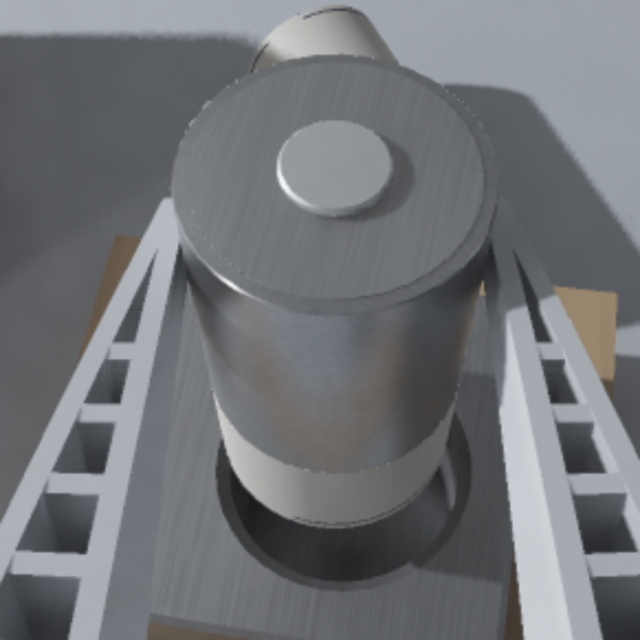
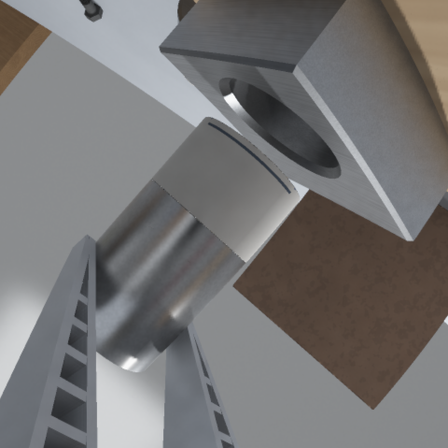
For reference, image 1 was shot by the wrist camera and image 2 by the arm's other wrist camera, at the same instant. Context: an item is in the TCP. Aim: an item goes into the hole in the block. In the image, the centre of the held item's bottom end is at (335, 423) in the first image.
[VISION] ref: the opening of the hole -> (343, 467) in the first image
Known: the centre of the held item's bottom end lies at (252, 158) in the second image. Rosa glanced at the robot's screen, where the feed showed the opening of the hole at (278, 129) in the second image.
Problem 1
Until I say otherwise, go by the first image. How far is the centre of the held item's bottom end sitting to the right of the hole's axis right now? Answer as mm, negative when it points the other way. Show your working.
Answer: Tip at (335, 423), hole at (343, 467)
Gap along the axis ≈ 9.7 mm
Pushed straight in, it lands at (337, 447)
Its miss has a component of 4.7 px to the left
Scale that way ≈ 6.48 px/mm
Offset = 4.7 / 6.48 = 0.7 mm
=> -0.7
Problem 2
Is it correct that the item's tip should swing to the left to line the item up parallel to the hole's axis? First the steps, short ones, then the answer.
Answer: Tip at (335, 423)
50 mm back along its center line: (335, 232)
If it were straight, that would be at (320, 244)
The difference has a component of 15.4 px to the right
At about 9.31 px/mm, that's 15.4 / 9.31 = 1.7 mm
Its rear end leans asin(1.7 / 50) = 2° that way, so its tip points to the left
=> No
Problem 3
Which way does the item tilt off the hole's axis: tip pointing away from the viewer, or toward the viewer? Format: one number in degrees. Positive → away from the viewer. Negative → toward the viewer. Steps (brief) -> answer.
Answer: If it were straight, the item would be seen about 23° from end-on
It's seen about 24° from end-on
Its rear end leans 24 - 23 = 1° away from the viewer, so its tip points toward the viewer
=> -1
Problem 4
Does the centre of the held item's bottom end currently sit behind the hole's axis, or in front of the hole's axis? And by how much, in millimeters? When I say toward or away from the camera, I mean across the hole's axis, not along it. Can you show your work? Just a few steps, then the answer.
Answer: The first image: tip at (335, 423), hole at (343, 467)
The second image: tip at (252, 158), hole at (278, 129)
Let g be the gap along the axis, d the offset away from the first image's camera, and s the offset to the right in the first image
s ≈ -0.7 mm
In the first image it looks 6.6 mm out along the axis: 0.35 g + 0.94 d + 0.01 s = 6.6
In the second image it looks 10.2 mm out along the axis: 0.97 g + 0.24 d - 0.11 s = 10.2
Solving: g = 9.6 mm, d = 3.5 mm
=> 3.5 mm behind
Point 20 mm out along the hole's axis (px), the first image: (339, 417)
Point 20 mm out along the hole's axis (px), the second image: (231, 189)
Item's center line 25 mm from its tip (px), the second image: (190, 230)
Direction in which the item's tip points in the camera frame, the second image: [0.66, -0.75, -0.08]
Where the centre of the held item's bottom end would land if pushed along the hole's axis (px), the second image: (274, 130)
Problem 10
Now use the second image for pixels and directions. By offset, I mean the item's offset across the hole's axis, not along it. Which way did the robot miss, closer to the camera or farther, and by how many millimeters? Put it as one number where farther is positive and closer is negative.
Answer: +3.4 mm
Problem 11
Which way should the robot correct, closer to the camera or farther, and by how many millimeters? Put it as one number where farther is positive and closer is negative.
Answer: -3.4 mm
